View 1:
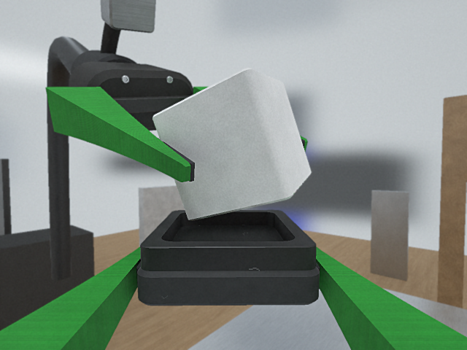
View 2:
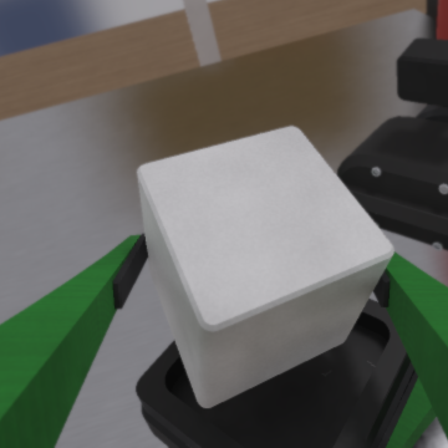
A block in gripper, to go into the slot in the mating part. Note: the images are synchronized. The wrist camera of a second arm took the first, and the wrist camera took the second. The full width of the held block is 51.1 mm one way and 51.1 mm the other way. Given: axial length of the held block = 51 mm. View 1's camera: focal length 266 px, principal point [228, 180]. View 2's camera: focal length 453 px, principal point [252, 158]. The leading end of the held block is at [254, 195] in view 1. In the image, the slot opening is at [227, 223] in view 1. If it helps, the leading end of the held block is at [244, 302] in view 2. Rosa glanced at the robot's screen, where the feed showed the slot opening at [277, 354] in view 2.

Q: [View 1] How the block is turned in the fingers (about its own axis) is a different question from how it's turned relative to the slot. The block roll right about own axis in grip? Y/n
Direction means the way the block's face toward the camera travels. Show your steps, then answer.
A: Across its leading end, its midline runs from [214, 205] to [301, 184]
Square in the fingers, that would run from [226, 199] to [291, 191]
So it's rolled about 26° right
=> Yes
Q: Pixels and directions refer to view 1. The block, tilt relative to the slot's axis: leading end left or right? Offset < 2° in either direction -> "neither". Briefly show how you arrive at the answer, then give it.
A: Leading end at [254, 195]
50 mm back along its center line: [222, 99]
If it were straight, that would be at [255, 94]
The difference has a component of 32.8 px left
At about 2.05 px/mm, that's 32.8 / 2.05 = 16.0 mm
Its rear end leans asin(16.0 / 50) = 19° that way, so its leading end points right
=> Right
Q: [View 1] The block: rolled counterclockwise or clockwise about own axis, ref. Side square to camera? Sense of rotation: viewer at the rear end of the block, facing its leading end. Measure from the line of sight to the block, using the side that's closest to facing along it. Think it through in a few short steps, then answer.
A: Across its leading end, its midline runs from [214, 205] to [301, 184]
Square to the camera, that would run from [208, 210] to [301, 180]
So it's rolled about 24° clockwise
=> Clockwise
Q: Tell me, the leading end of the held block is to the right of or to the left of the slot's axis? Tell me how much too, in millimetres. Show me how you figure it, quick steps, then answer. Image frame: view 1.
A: Leading end at [254, 195], slot at [227, 223]
Gap along the axis ≈ 14.9 mm
Pushed straight in, it lands at [254, 225]
Its miss has a component of 26.2 px right
Scale that way ≈ 1.95 px/mm
Offset = 26.2 / 1.95 = 13.4 mm
=> Right, 13.4 mm
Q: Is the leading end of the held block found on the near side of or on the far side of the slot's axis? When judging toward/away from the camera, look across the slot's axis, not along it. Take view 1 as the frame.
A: Near side
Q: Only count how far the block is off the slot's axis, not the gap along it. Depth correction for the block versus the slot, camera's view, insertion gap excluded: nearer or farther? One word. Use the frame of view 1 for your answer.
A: farther
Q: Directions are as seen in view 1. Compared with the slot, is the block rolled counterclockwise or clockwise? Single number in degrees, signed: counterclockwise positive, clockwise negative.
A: -28
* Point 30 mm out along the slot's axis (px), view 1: [227, 165]
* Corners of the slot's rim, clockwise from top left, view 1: [181, 212], [273, 211], [298, 241], [158, 241]
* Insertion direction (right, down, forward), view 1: [0.00, 1.00, 0.09]
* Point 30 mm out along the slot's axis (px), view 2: [264, 294]
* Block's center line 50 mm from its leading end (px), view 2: [259, 208]
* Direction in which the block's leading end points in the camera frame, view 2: [-0.09, 0.71, 0.70]
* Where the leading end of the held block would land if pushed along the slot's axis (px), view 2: [251, 329]
